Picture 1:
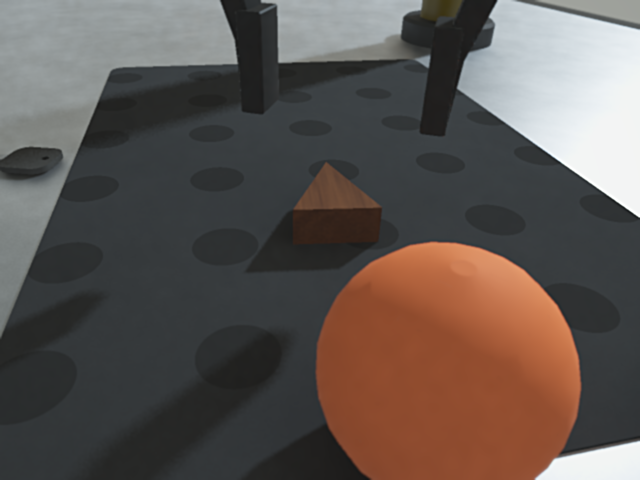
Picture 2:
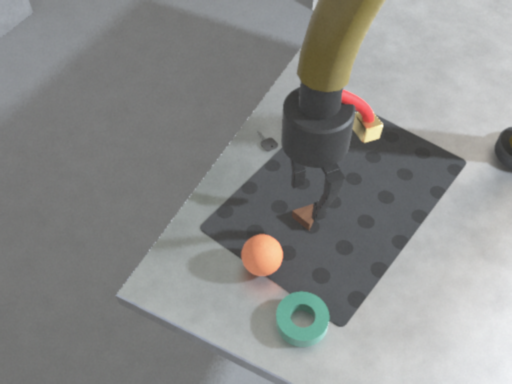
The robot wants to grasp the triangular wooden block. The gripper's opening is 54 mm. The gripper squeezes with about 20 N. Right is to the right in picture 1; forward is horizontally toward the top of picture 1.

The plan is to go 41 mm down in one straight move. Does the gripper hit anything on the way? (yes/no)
no
